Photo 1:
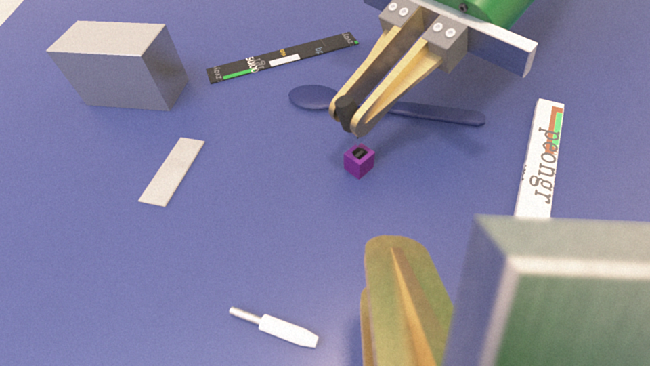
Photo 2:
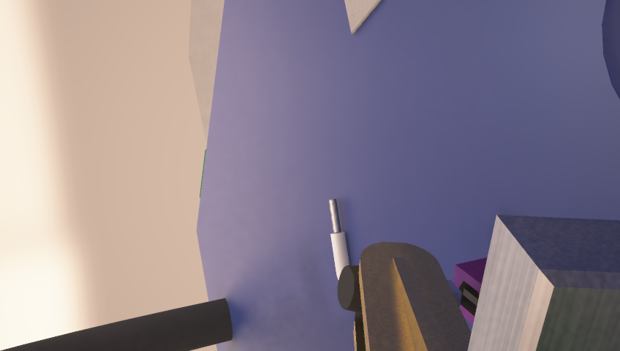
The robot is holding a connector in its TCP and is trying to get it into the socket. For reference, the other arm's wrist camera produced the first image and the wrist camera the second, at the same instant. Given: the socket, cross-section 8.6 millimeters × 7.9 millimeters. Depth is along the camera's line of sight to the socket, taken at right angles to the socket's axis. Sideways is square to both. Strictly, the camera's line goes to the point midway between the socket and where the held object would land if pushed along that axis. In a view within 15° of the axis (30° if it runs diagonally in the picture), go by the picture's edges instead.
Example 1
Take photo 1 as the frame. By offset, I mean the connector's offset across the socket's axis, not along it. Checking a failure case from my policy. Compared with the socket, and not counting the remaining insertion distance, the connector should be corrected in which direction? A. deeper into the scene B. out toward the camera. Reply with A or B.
B
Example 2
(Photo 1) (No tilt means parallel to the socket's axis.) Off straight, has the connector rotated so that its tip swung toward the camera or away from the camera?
Toward the camera
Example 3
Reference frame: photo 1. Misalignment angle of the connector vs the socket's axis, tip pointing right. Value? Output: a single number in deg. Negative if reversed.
16
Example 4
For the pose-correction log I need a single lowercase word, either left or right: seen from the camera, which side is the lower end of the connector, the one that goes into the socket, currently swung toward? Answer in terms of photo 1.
right
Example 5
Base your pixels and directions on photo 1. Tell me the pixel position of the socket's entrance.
(359, 152)
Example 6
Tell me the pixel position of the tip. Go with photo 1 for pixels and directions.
(357, 140)
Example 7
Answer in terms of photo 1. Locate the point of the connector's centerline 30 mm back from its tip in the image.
(344, 102)
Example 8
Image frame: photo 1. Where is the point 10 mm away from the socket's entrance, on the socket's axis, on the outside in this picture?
(359, 141)
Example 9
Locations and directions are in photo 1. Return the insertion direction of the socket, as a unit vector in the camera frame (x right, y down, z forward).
[0.05, 0.60, 0.80]
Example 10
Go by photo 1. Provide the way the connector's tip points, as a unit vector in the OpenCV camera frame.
[0.32, 0.61, 0.73]
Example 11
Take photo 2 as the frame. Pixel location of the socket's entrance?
(468, 298)
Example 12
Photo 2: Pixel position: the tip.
(452, 297)
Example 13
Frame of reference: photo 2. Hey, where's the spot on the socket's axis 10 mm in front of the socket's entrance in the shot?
(439, 305)
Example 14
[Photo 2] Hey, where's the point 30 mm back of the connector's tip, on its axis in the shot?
(349, 287)
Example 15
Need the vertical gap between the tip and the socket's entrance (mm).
7.7 mm
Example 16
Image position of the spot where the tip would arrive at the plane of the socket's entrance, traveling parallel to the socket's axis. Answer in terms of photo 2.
(475, 292)
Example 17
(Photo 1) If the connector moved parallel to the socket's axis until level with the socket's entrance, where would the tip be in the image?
(357, 148)
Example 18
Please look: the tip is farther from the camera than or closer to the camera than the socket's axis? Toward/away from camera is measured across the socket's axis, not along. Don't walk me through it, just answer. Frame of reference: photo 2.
Closer
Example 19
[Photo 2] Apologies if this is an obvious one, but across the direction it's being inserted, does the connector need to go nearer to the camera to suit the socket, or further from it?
further
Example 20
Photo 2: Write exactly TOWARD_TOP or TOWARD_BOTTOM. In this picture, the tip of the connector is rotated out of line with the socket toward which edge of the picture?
TOWARD_BOTTOM
